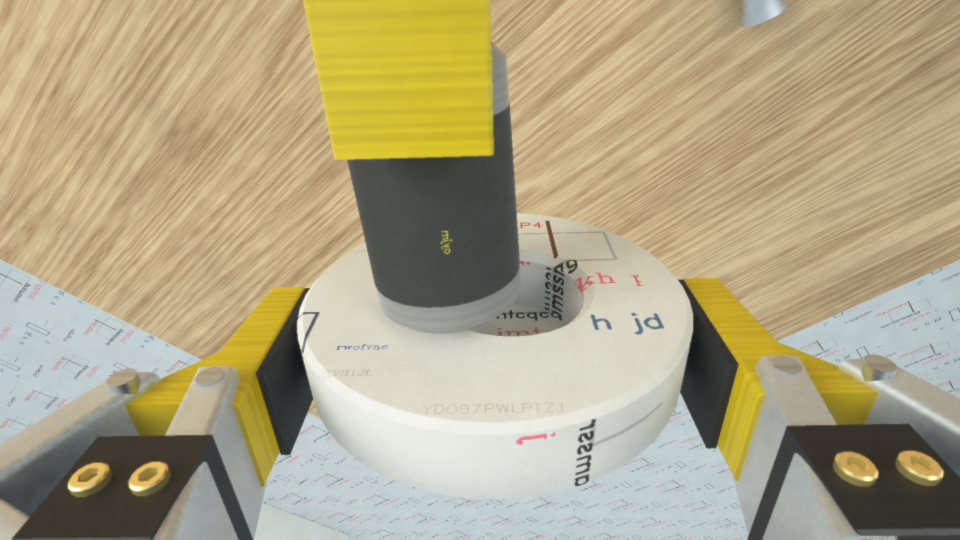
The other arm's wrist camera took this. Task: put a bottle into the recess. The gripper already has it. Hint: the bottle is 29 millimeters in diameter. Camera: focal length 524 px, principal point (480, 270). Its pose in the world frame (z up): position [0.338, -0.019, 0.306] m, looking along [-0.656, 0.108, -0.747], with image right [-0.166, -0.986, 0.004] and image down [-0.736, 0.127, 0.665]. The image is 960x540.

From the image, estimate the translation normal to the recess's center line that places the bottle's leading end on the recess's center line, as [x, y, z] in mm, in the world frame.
[-2.7, -12.2, -4.8]
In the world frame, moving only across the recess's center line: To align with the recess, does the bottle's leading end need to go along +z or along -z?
-z
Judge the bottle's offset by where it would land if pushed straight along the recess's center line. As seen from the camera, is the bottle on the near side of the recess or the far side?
near
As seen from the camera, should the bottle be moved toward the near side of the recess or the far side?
far
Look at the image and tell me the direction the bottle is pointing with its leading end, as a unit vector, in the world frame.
[-0.97, 0.07, 0.21]
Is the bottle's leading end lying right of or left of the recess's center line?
left
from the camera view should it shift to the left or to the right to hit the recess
to the right
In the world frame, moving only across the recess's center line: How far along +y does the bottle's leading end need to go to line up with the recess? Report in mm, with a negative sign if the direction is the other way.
-12.2
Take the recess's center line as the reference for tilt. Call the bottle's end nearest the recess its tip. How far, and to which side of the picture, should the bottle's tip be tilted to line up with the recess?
3° to the left
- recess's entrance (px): (510, 286)
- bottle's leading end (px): (451, 297)
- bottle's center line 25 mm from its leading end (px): (434, 181)
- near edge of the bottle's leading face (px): (449, 333)
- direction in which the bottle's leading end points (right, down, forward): [0.09, 0.87, 0.49]
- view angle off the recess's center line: 59 deg
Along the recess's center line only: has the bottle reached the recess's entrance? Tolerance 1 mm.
yes
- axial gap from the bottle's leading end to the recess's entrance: 0.9 mm
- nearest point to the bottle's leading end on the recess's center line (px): (510, 283)
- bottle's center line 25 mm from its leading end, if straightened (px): (443, 181)
